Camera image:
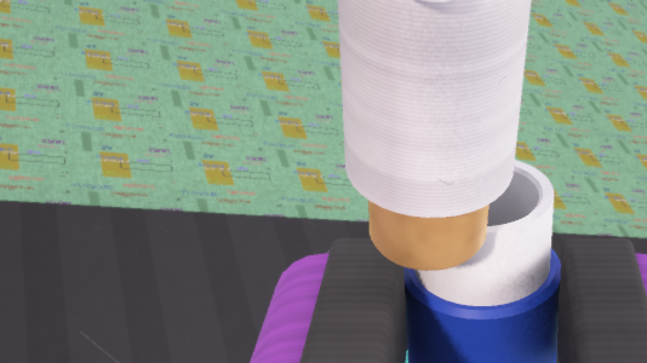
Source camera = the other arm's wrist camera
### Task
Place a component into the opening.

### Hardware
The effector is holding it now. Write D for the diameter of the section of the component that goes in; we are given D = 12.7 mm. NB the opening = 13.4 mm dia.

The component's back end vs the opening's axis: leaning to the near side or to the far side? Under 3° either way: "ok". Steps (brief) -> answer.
If it were straight, the component would be seen about 56° from end-on
It's seen about 49° from end-on
Its back end leans 56 - 49 = 7° to the near side, so its leading end points to the far side
Answer: Near side
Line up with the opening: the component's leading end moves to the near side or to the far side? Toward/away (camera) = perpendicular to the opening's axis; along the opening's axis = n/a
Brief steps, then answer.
Leading end at [427, 232], opening at [482, 192]
Gap along the axis ≈ 1.1 mm
Pushed straight in, it lands at [428, 241]
Its miss has a component of 48.0 px to the near side
Scale that way ≈ 4.91 px/mm
Offset = 48.0 / 4.91 = 9.8 mm
Answer: Far side
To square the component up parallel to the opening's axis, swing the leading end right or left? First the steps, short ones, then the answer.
Leading end at [427, 232]
20 mm back along its center line: [432, 72]
If it were straight, that would be at [420, 60]
The difference has a component of 12.0 px right
At about 10.5 px/mm, that's 12.0 / 10.5 = 1.1 mm
Its back end leans asin(1.1 / 20) = 3° that way, so its leading end points left
Answer: Right
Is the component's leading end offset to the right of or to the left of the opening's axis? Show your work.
Leading end at [427, 232], opening at [482, 192]
Gap along the axis ≈ 1.1 mm
Pushed straight in, it lands at [428, 241]
Its miss has a component of 54.8 px left
Scale that way ≈ 8.83 px/mm
Offset = 54.8 / 8.83 = 6.2 mm
Answer: Left
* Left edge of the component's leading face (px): [372, 231]
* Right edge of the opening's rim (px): [539, 191]
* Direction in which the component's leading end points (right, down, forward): [-0.06, 0.69, 0.72]
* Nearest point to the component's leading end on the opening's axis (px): [482, 183]
